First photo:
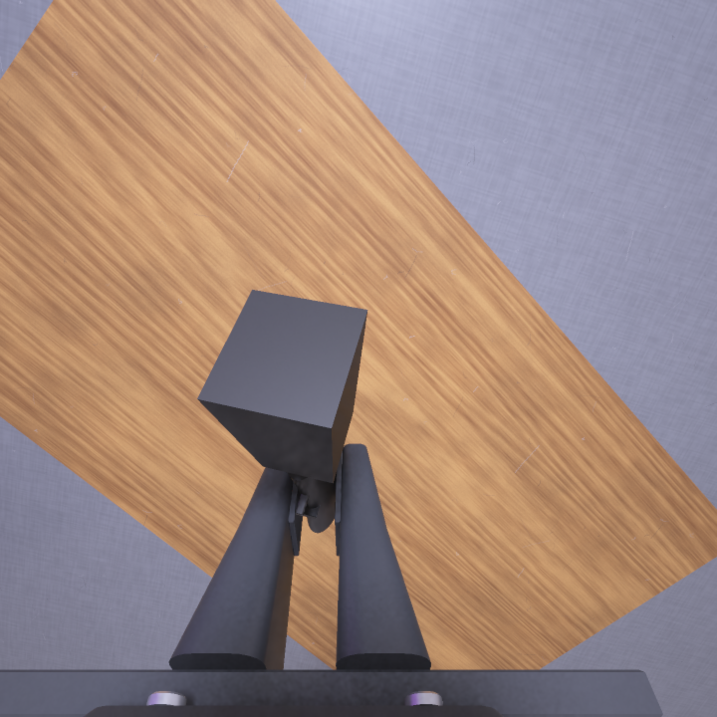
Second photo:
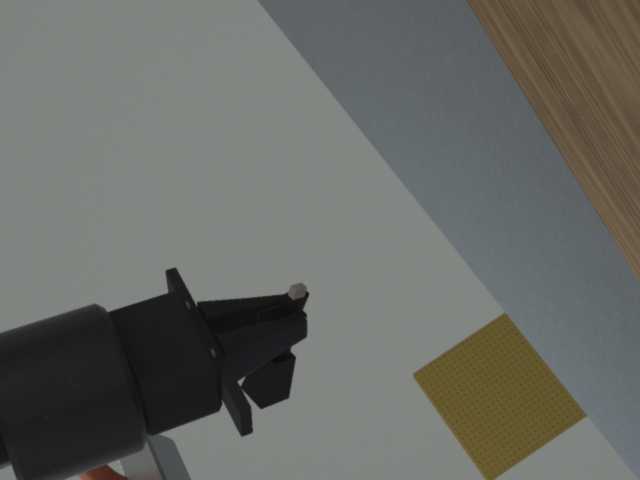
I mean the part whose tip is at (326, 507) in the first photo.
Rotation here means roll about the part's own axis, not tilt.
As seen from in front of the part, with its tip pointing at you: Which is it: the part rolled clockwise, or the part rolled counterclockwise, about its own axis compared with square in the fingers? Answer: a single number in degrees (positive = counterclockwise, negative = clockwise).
14

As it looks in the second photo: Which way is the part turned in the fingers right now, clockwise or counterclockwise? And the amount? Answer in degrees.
counterclockwise, 14°

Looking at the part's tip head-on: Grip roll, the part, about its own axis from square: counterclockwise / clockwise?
counterclockwise

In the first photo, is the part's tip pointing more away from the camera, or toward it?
away
